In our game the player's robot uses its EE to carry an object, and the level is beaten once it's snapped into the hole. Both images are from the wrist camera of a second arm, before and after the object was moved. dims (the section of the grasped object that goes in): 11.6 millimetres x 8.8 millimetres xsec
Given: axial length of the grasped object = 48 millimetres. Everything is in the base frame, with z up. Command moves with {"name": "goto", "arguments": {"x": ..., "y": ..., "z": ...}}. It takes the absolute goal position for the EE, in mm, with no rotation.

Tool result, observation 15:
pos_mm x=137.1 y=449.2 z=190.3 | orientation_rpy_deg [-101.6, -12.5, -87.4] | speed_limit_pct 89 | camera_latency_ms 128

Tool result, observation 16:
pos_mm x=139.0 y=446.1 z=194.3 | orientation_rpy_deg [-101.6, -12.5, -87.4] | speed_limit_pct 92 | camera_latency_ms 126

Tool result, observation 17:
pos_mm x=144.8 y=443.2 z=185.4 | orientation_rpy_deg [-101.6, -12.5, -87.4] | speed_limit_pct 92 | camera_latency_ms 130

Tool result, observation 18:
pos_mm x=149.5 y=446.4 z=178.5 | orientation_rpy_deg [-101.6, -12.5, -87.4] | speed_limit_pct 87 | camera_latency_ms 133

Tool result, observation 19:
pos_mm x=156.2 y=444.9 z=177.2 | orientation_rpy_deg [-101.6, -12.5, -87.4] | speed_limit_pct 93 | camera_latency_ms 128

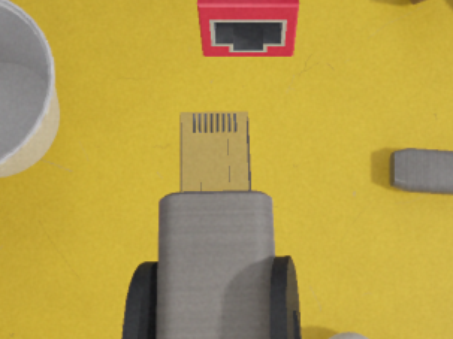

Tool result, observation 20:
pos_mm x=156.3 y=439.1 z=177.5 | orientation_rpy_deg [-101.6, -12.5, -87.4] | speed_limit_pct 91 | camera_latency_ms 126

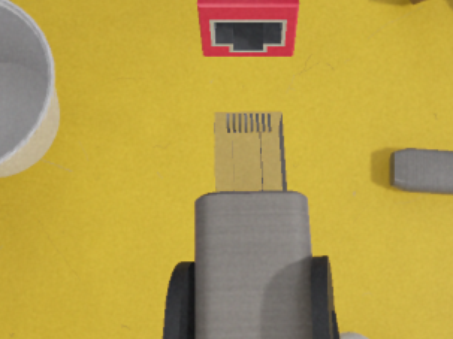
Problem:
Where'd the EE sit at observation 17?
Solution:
x=144.8 y=443.2 z=185.4
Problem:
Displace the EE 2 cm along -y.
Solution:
{"name": "goto", "arguments": {"x": 156.3, "y": 419.1, "z": 177.5}}
